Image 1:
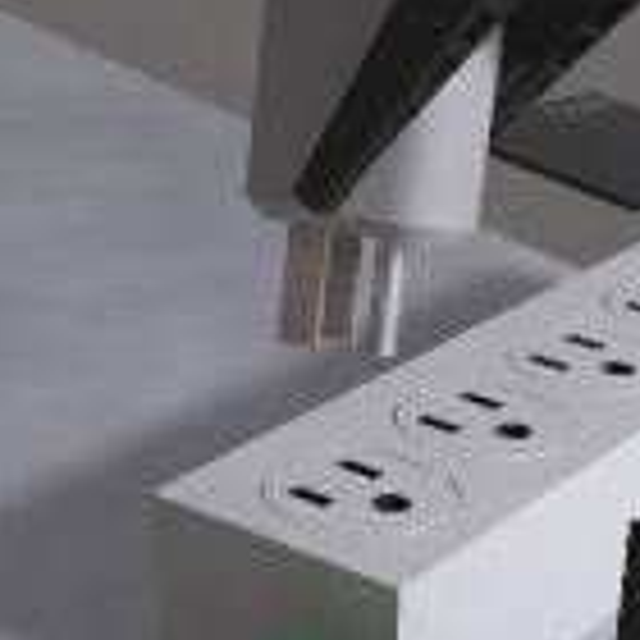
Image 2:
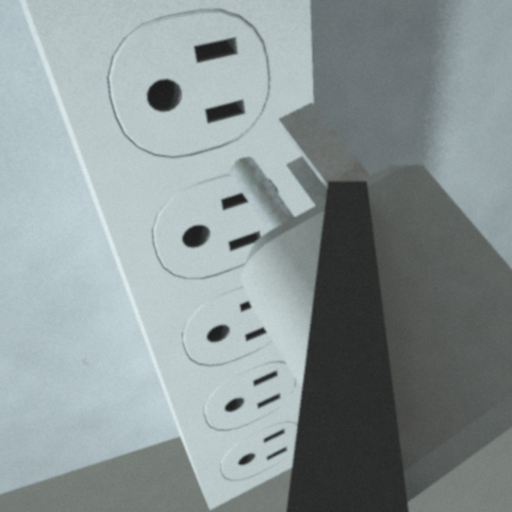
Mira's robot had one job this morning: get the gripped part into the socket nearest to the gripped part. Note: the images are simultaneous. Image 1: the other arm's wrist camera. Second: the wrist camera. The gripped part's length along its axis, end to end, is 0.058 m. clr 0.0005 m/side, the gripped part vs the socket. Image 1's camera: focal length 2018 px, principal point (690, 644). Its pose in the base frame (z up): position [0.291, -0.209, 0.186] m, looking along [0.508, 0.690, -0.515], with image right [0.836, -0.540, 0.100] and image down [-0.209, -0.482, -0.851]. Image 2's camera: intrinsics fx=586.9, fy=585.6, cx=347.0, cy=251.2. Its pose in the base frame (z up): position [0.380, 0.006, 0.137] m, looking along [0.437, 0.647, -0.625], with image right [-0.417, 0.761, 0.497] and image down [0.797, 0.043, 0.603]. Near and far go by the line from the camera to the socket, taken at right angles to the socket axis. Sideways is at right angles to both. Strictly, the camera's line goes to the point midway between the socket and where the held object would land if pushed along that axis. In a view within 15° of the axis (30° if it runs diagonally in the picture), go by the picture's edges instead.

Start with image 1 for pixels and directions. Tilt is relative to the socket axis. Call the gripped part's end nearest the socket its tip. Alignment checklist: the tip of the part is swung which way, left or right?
left

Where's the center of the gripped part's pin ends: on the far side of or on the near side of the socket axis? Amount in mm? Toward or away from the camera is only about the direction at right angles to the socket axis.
Far side, 5.1 mm

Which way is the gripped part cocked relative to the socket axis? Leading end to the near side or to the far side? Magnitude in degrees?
Near side, 16°

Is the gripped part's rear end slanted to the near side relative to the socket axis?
No

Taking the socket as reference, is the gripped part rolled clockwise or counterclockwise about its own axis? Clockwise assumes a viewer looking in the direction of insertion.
Counterclockwise
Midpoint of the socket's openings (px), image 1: (361, 492)
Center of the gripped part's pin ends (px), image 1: (345, 349)
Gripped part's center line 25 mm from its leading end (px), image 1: (364, 187)
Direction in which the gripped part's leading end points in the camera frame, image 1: [-0.16, 0.96, 0.24]
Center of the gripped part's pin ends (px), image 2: (271, 149)
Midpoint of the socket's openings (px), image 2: (195, 88)
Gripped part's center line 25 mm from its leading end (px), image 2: (351, 260)
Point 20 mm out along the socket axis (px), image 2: (235, 139)
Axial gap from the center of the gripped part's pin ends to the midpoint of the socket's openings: 22.3 mm
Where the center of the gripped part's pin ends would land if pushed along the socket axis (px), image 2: (223, 93)
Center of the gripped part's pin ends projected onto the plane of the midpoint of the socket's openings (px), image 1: (343, 477)

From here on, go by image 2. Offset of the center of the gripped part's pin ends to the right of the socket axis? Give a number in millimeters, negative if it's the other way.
3.6

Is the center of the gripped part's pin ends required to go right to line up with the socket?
No
